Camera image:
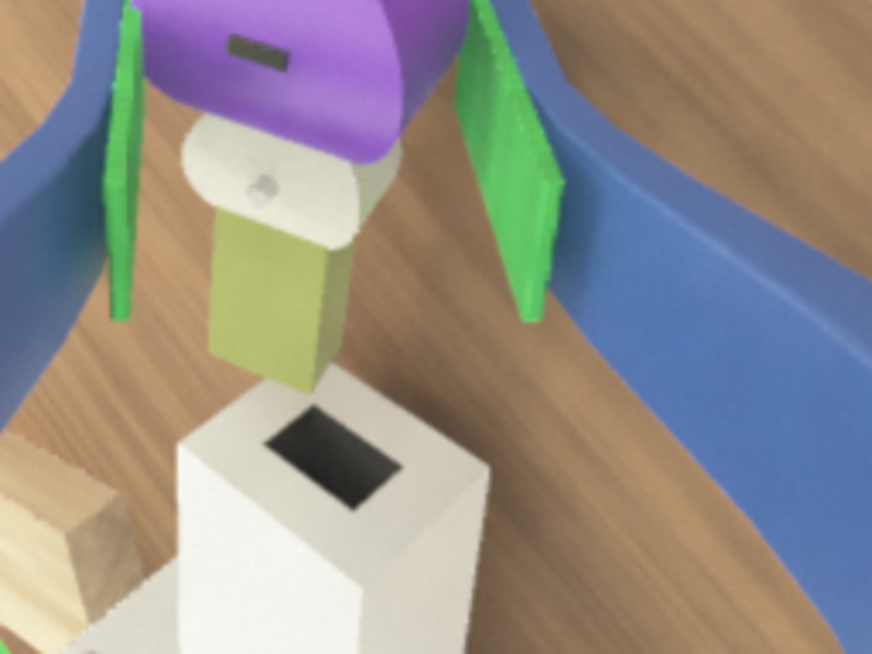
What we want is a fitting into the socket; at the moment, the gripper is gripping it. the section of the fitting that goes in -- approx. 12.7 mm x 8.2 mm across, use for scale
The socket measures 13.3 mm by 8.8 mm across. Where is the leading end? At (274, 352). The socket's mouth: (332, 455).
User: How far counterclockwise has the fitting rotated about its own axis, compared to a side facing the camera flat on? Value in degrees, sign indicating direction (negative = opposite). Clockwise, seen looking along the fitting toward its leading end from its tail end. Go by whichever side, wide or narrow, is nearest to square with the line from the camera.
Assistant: -22
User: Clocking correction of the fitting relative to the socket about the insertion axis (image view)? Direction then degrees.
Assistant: CW 17 deg
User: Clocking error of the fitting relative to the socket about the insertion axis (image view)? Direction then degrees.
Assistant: CCW 17 deg
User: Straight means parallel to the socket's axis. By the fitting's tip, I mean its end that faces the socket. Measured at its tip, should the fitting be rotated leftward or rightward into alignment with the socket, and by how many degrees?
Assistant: Rightward, 2°
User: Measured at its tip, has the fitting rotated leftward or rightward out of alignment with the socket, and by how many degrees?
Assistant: Leftward, 2°
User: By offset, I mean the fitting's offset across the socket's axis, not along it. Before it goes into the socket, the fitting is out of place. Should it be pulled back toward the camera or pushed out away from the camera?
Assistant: Pulled back
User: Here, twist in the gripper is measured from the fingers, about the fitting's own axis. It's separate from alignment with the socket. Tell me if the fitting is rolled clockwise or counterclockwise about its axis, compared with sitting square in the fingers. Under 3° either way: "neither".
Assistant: Clockwise
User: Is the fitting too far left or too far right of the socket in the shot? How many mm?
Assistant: Left, 7.0 mm
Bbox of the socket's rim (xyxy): [261, 403, 404, 512]
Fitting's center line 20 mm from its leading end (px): (286, 212)
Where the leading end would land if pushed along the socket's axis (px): (272, 410)
